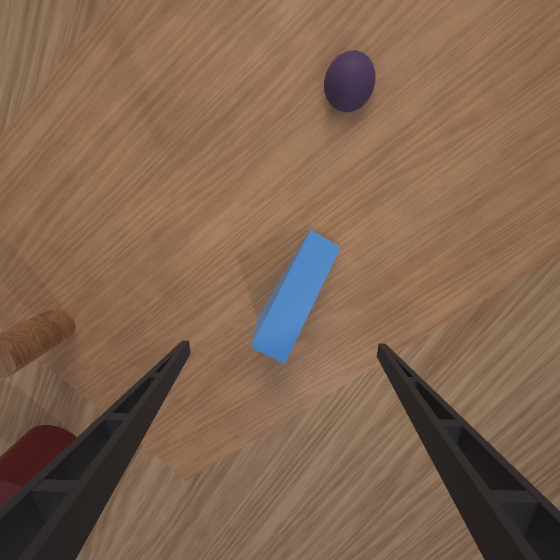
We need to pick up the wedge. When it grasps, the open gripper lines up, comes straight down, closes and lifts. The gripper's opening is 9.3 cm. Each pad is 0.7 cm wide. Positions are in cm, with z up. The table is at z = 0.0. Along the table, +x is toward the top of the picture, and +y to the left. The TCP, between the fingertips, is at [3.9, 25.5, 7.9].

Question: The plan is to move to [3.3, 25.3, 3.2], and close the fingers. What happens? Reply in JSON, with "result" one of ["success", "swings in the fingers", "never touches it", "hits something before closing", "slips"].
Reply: {"result": "slips"}

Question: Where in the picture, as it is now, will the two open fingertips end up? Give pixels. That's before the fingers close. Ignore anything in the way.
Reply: [217, 316] and [355, 318]

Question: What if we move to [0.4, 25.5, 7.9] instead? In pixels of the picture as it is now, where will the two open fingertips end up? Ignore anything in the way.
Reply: [196, 405] and [370, 408]

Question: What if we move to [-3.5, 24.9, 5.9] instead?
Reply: [222, 430] and [364, 433]
